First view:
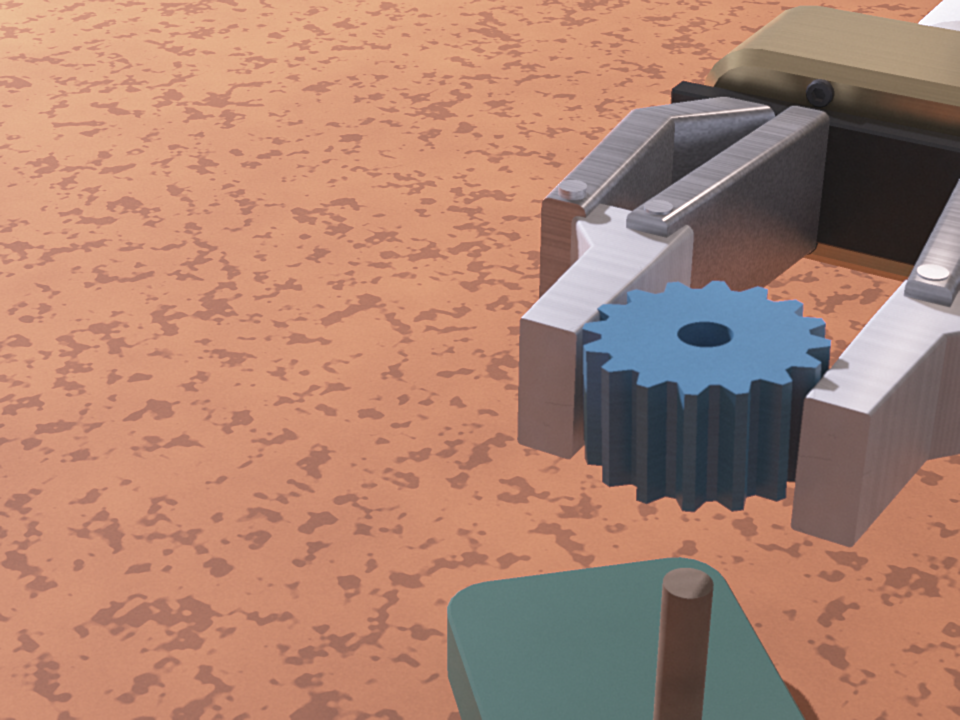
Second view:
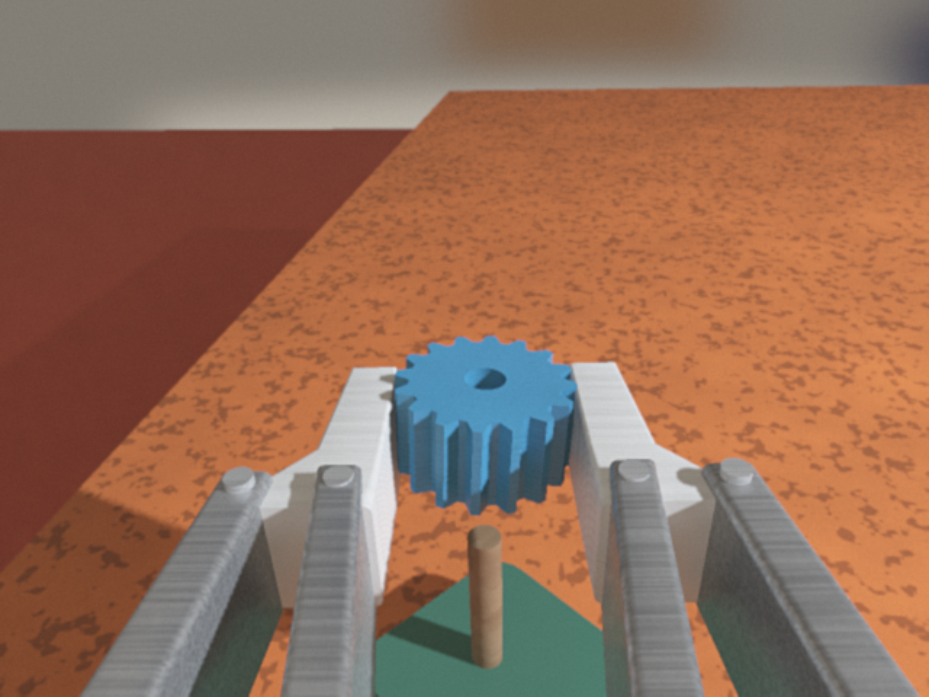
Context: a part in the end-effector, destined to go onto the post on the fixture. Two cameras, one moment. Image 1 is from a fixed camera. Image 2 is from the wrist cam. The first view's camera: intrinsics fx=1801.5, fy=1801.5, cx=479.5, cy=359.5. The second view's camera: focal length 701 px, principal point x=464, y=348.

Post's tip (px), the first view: x=688, y=582
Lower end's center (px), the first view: x=702, y=447
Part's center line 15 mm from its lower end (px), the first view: x=704, y=355
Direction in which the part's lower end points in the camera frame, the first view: [0.04, 0.88, 0.47]
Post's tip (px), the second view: x=484, y=536
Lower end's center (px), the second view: x=482, y=456
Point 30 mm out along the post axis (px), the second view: x=481, y=423
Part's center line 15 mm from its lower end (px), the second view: x=484, y=393
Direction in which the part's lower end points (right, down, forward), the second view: [-0.02, 0.87, 0.49]
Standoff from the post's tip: 23 mm
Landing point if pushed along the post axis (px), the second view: x=484, y=541
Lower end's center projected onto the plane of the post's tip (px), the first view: x=692, y=577

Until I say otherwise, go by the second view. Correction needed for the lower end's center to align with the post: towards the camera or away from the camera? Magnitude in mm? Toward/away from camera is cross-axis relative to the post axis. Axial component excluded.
Away, 2 mm

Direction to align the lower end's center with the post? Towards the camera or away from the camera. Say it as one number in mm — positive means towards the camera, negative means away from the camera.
-2

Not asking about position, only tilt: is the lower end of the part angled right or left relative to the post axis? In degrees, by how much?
Left, 2.9°

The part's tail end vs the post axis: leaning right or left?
Right

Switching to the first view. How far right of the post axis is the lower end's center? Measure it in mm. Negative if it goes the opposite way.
1
